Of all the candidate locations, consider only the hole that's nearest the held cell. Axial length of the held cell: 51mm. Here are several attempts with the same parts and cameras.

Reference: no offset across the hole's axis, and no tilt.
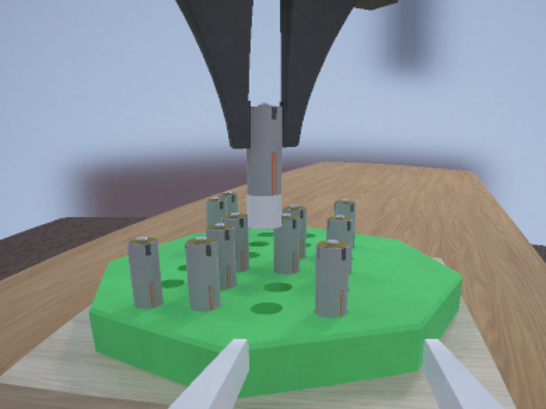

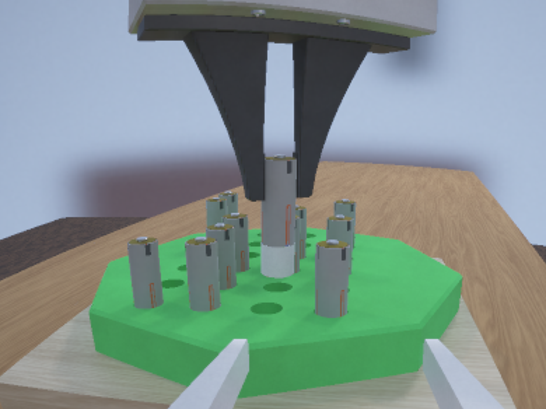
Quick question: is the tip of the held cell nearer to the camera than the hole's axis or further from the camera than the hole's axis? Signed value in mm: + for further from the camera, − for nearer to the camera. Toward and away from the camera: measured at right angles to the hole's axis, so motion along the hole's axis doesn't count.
2
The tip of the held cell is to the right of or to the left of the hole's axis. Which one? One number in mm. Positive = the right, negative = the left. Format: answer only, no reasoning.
5
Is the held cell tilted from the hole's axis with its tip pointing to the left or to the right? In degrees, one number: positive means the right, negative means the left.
-1
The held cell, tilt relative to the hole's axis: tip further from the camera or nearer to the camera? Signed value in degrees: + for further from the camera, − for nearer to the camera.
2
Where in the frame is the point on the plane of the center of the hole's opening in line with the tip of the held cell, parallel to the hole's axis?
[278, 306]
